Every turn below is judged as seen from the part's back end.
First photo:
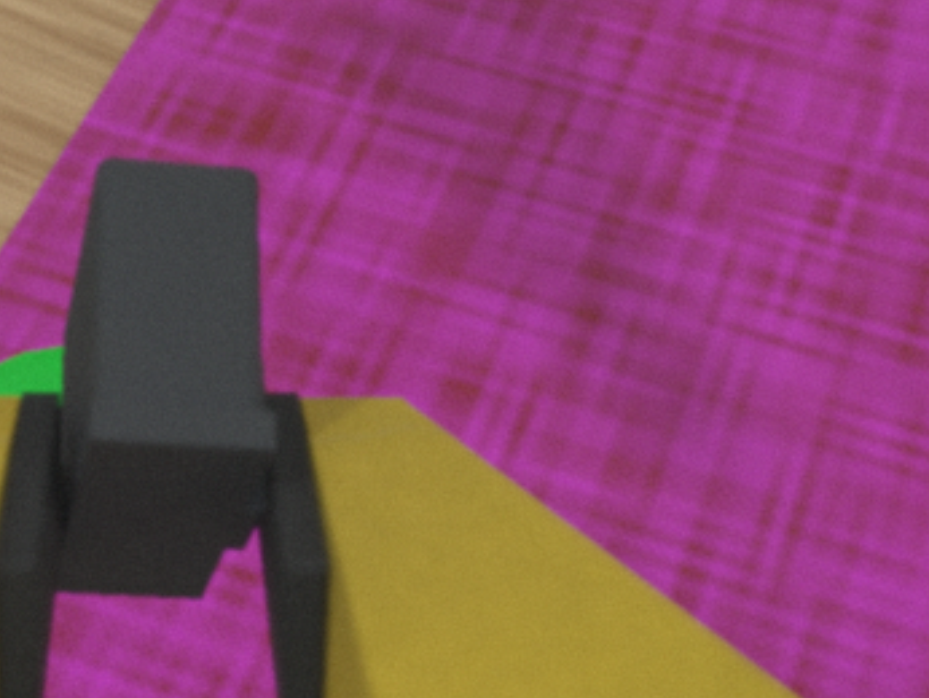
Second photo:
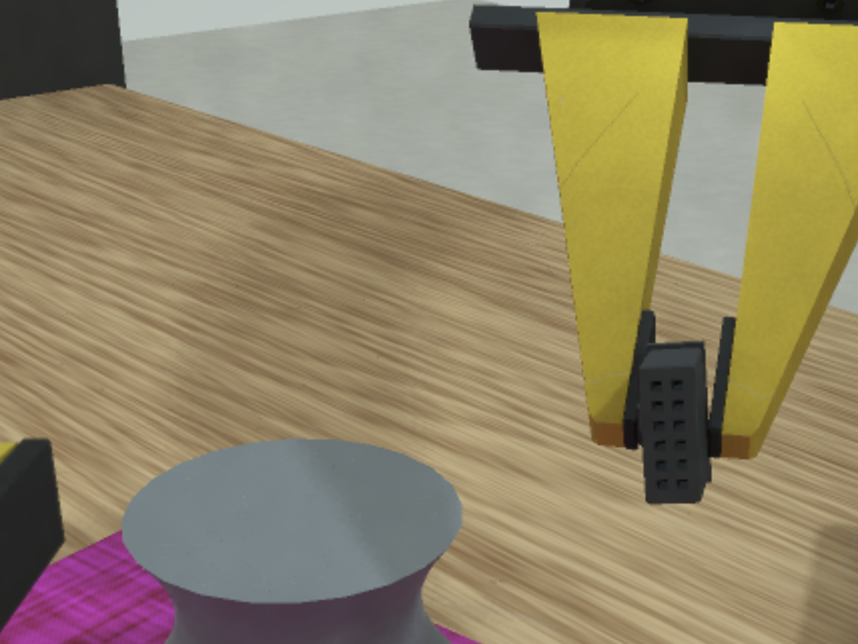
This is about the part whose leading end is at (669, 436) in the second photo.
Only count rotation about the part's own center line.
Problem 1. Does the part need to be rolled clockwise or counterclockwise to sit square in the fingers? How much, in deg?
8° counterclockwise
